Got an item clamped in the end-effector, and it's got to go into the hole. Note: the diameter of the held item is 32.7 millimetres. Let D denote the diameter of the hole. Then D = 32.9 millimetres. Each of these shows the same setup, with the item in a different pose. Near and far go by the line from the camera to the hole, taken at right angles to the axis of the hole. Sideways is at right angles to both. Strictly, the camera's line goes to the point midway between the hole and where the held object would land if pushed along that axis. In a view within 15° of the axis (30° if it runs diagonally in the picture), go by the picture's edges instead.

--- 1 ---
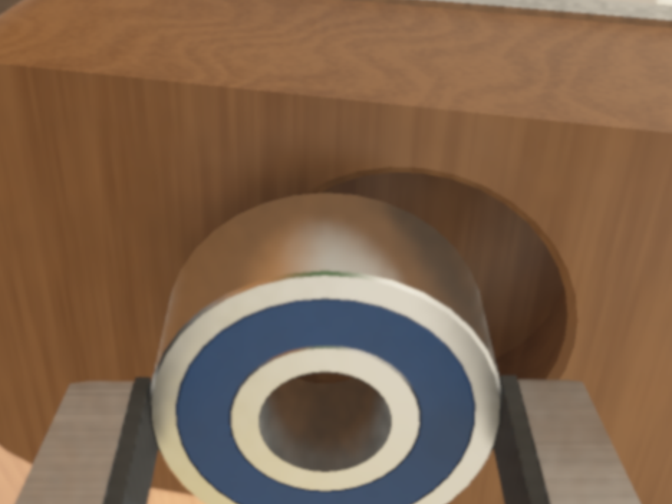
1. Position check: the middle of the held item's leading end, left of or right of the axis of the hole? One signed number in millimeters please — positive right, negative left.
-7.6
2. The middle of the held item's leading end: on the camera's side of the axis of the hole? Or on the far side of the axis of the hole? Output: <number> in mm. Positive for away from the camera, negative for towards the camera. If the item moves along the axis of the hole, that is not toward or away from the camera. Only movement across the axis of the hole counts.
1.8
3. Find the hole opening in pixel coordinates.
(405, 322)
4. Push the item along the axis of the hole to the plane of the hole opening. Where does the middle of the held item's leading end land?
(333, 314)

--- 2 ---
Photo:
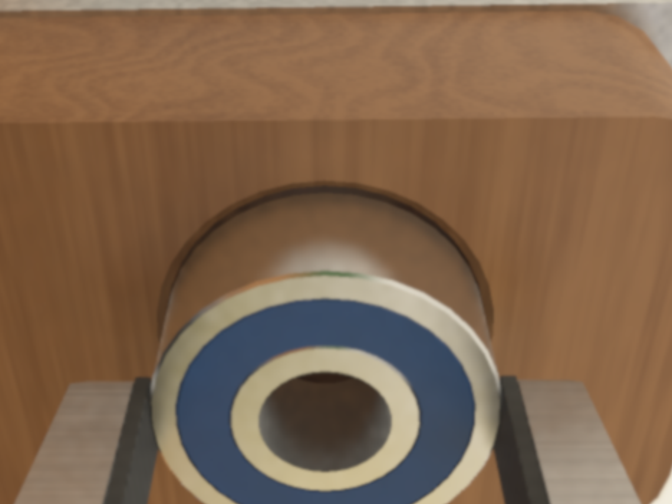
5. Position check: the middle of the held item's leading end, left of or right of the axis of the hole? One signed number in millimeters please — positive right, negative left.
0.0
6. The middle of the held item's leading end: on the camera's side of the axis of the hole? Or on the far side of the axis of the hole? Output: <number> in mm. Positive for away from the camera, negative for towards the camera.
0.0
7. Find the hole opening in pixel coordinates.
(324, 335)
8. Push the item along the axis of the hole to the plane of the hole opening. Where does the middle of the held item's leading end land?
(324, 335)

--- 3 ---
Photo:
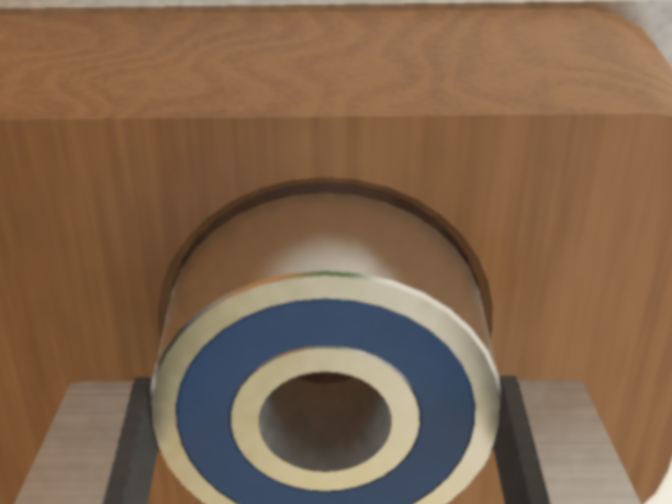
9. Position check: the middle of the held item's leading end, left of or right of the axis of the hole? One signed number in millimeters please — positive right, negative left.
0.0
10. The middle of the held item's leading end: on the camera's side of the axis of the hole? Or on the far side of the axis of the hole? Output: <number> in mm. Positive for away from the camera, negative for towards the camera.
0.0
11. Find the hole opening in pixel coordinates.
(324, 331)
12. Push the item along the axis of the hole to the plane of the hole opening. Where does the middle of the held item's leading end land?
(324, 331)

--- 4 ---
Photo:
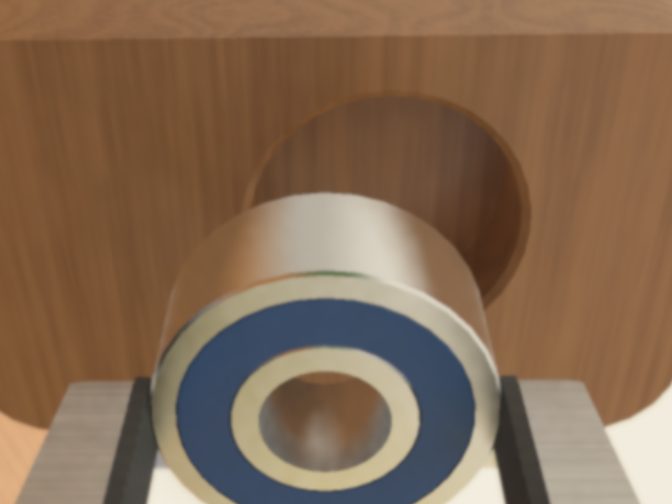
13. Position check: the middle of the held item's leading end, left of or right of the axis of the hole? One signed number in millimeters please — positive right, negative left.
-7.3
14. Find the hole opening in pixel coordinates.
(385, 232)
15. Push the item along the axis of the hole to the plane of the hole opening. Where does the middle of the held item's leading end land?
(324, 233)

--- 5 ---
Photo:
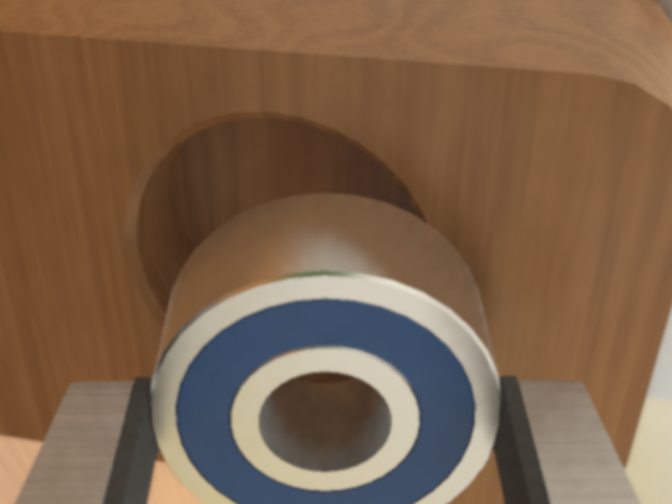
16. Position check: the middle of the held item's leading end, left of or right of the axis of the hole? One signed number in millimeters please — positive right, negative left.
7.5
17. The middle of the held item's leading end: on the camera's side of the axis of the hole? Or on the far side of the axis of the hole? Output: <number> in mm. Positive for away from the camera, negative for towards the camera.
0.7
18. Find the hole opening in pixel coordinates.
(277, 269)
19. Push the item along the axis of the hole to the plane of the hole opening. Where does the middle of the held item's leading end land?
(338, 303)

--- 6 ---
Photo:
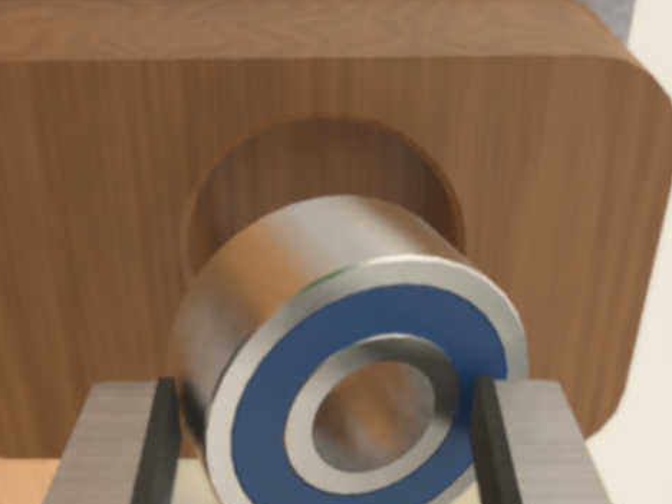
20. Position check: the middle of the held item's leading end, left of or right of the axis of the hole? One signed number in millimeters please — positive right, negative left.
0.0
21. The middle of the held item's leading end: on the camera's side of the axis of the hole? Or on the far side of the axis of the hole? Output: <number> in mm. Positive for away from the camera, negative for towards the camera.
0.0
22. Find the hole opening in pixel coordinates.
(322, 254)
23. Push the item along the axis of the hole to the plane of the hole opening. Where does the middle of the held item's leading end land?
(321, 254)
